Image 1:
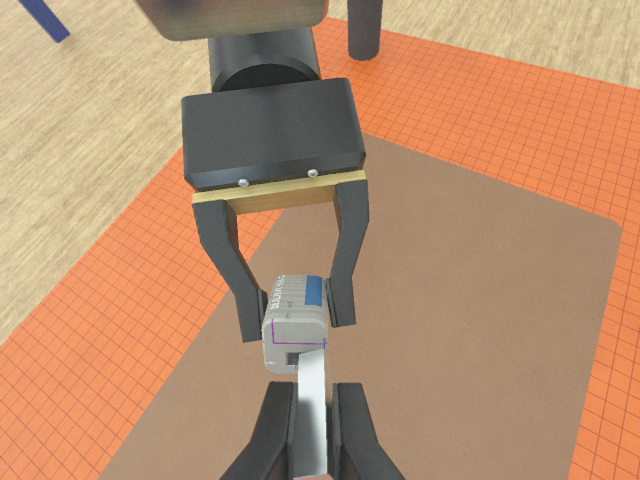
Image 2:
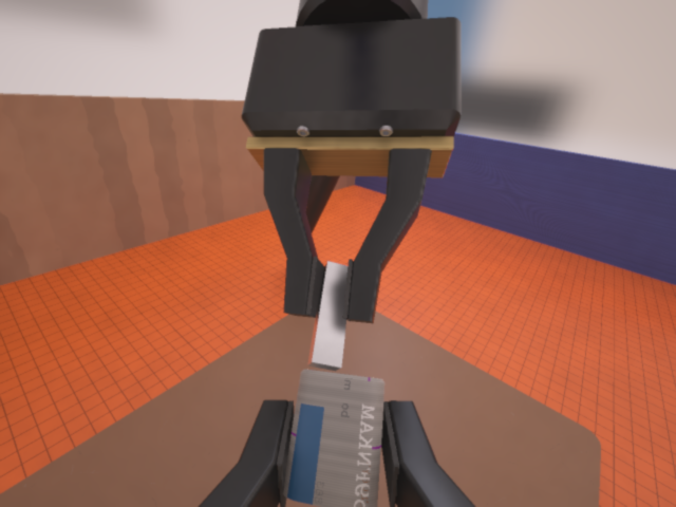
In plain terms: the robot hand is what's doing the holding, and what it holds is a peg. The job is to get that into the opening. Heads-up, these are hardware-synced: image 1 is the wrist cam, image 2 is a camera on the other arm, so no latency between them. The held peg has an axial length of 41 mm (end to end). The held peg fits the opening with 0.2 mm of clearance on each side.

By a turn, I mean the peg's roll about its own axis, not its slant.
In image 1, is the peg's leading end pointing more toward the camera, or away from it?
away
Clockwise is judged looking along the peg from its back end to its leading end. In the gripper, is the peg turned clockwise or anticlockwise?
anticlockwise
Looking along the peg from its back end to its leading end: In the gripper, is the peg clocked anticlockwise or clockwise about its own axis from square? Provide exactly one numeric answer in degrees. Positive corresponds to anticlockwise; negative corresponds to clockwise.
+23
